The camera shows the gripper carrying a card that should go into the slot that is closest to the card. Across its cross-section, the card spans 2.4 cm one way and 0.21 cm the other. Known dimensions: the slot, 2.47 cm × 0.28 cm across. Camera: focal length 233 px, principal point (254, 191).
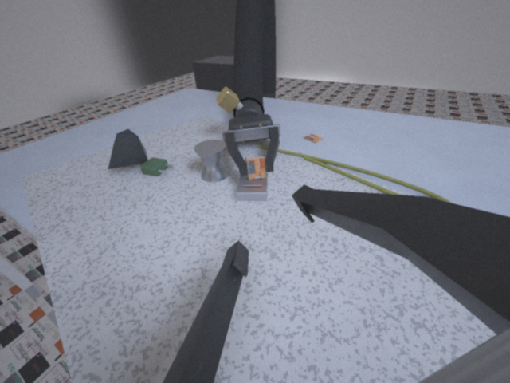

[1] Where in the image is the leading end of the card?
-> (257, 178)

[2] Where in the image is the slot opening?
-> (253, 178)

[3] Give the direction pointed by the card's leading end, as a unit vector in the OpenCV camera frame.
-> [0.10, 0.79, 0.61]

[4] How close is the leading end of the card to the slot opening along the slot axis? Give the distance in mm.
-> 2 mm

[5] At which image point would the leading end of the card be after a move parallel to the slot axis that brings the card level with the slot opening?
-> (257, 179)

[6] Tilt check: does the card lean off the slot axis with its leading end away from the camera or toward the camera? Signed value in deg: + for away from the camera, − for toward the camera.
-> 0

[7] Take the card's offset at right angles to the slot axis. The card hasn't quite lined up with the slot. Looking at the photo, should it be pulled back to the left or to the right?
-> It should be pulled back to the left.

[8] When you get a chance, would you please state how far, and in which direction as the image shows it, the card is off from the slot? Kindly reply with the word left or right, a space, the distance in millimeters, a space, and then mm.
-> right 6 mm

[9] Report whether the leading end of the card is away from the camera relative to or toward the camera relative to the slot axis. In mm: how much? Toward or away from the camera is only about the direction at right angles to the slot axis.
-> Hard to tell from this view: somewhere between 12 mm toward and 1 mm toward. I'd look again from closer, or from another side.

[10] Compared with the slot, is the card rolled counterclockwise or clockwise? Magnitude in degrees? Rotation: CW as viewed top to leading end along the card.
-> counterclockwise, 8°
